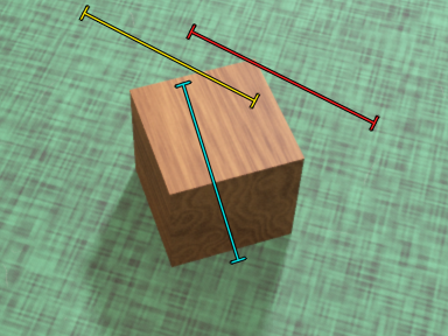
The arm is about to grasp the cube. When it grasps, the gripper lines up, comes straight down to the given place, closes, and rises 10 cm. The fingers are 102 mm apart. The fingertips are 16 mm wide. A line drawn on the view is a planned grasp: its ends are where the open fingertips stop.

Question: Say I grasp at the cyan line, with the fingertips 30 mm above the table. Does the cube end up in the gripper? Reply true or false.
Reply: true
